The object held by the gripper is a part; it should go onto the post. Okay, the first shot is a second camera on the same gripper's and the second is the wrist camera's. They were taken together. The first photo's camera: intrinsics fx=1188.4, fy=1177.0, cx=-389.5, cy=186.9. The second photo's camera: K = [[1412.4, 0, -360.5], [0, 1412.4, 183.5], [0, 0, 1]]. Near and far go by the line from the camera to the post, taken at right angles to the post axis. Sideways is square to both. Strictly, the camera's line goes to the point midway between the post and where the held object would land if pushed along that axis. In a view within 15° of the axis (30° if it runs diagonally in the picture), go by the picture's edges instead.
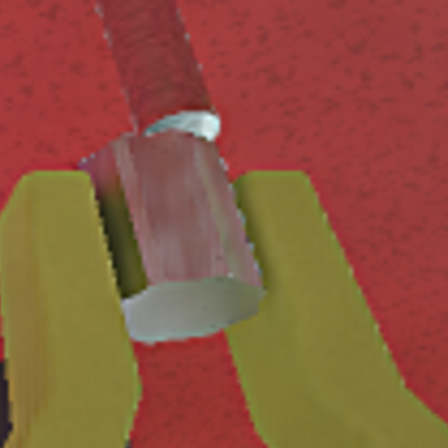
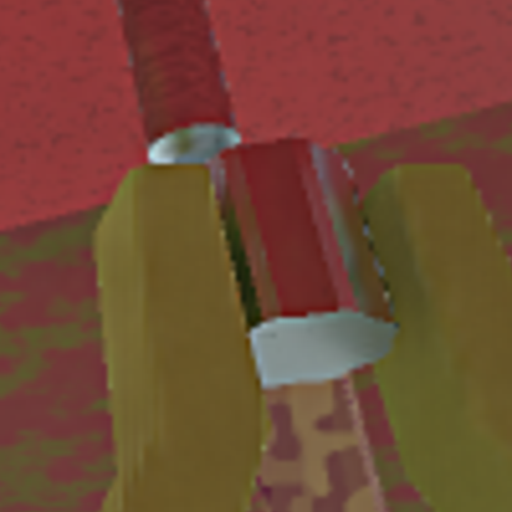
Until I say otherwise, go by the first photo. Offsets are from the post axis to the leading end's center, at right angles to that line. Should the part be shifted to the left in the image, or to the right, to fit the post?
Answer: It should be shifted to the right.
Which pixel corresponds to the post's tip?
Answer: [183, 146]
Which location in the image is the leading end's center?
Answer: [142, 167]
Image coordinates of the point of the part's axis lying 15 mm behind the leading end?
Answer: [178, 295]
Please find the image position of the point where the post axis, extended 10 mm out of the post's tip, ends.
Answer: [210, 227]
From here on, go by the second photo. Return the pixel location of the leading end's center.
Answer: [256, 180]
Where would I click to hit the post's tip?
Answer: [197, 163]
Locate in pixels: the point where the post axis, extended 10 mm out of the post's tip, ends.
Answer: [220, 261]
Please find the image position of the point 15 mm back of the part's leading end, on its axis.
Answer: [297, 331]
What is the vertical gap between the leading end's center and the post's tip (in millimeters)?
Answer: 2.2 mm
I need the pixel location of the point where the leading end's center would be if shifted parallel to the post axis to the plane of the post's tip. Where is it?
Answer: [251, 159]
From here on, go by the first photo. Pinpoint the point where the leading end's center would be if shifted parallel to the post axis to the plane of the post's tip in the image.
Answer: [136, 150]
